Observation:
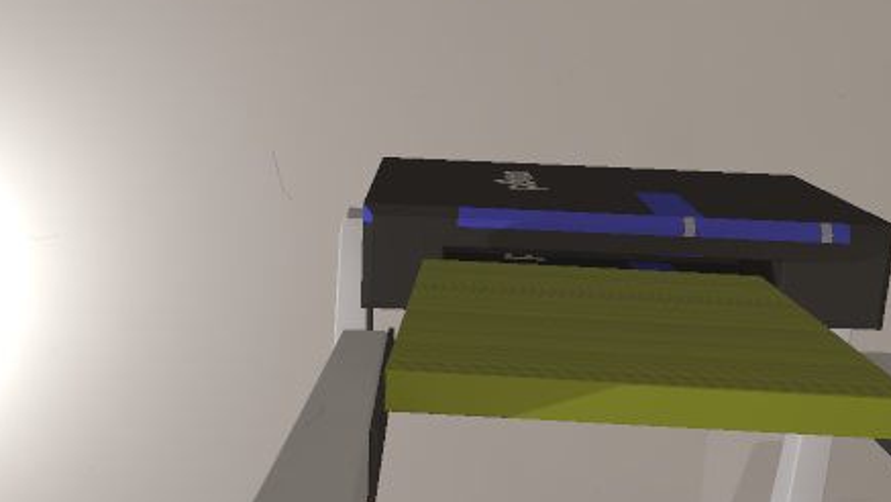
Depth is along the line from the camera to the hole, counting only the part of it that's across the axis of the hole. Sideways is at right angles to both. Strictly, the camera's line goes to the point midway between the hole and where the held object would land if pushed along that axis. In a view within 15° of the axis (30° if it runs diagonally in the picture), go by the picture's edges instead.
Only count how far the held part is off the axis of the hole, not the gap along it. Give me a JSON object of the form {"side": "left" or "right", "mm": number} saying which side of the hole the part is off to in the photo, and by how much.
{"side": "left", "mm": 3.8}

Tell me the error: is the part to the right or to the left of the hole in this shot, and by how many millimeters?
To the left, 3.8 millimeters

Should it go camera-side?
No.

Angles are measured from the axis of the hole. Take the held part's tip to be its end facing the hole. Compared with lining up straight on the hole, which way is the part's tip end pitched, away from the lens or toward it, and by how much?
Away from the lens, 4°
